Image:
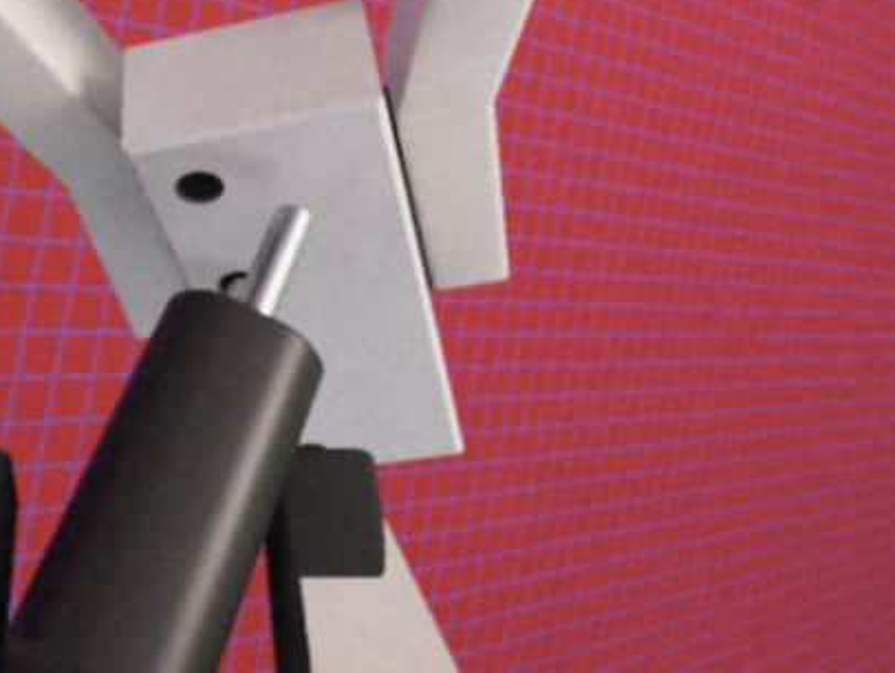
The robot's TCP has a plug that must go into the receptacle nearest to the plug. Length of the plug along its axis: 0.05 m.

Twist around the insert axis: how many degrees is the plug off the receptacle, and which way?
30.5°, clockwise

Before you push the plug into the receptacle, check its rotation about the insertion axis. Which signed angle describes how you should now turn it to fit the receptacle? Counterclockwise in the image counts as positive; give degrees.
+30.5°

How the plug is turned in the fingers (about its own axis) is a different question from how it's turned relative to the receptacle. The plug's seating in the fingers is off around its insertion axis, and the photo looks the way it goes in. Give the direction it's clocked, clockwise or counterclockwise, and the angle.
clockwise, 11.9°

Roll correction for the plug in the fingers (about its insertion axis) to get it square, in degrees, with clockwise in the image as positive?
-11.9°

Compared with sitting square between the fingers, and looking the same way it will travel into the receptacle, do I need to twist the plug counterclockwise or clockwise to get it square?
counterclockwise

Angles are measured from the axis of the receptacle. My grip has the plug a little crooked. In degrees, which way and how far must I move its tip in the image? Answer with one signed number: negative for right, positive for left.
24.4°

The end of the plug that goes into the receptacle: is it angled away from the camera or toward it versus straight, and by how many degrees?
Toward the camera, 3.3°

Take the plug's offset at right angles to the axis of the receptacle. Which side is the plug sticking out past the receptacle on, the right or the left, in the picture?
right
